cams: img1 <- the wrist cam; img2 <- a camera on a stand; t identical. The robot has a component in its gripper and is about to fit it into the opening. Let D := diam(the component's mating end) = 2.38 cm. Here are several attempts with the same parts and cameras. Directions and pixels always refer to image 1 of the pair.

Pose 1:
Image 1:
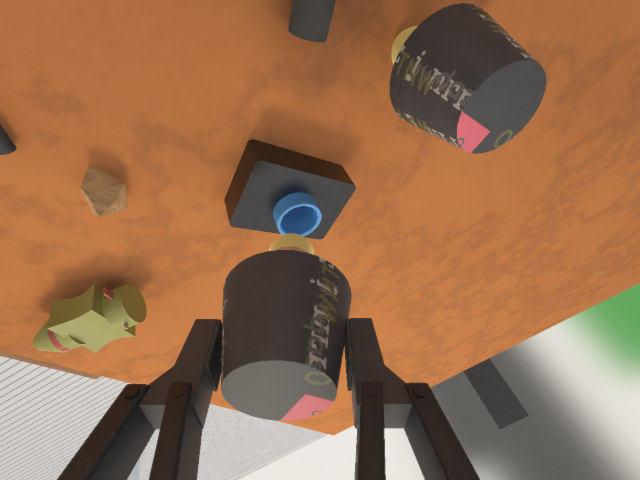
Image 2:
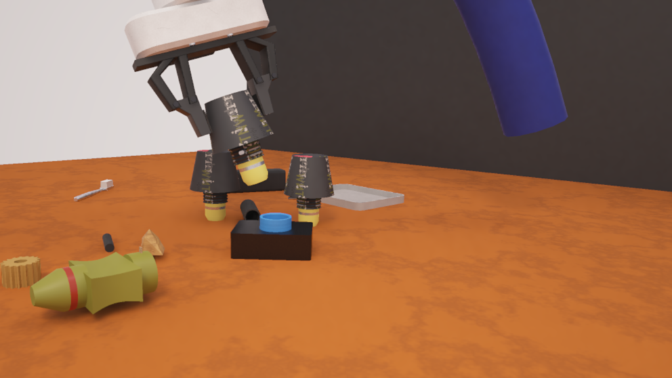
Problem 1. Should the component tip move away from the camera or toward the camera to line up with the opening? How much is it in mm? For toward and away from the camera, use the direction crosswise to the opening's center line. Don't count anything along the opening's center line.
away, 15.8 mm

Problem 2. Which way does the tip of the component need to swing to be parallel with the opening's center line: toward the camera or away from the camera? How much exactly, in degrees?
toward, 14°

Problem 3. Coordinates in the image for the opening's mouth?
[299, 221]

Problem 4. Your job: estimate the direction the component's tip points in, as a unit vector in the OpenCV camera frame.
[0.00, -0.60, 0.80]

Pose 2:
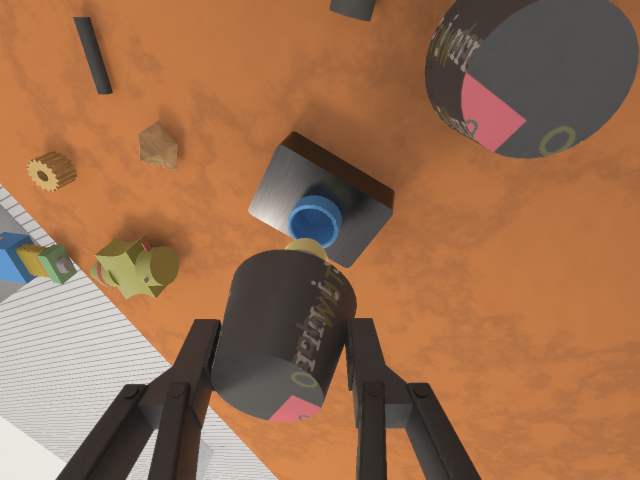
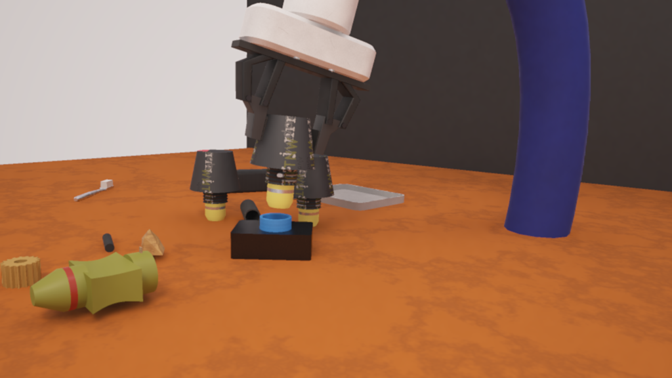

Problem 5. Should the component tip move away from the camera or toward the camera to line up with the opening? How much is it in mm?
toward, 8.1 mm

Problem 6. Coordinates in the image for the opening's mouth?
[312, 228]

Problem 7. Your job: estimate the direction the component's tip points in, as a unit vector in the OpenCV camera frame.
[0.15, -0.55, 0.82]

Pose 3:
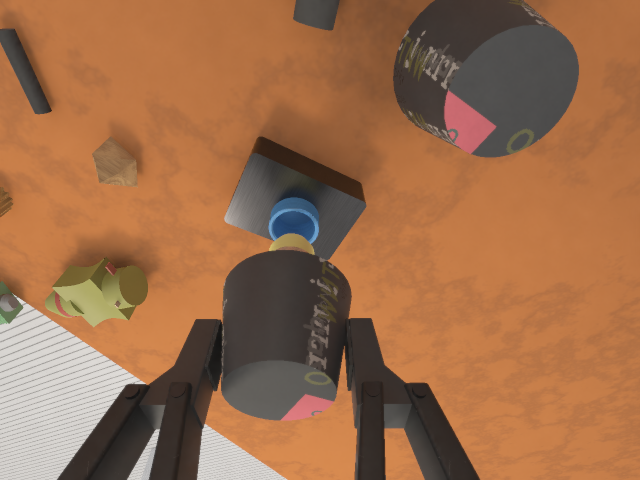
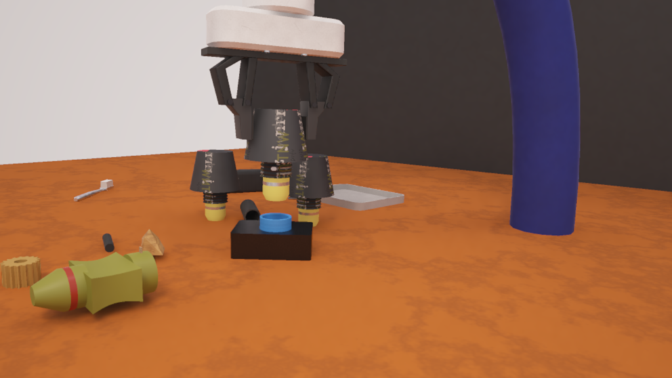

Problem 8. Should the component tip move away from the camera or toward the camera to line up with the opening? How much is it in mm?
0.0 mm

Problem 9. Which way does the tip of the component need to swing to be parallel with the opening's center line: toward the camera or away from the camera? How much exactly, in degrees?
0°

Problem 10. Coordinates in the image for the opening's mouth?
[293, 229]

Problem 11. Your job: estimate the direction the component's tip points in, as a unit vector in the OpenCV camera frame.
[0.00, -0.60, 0.80]
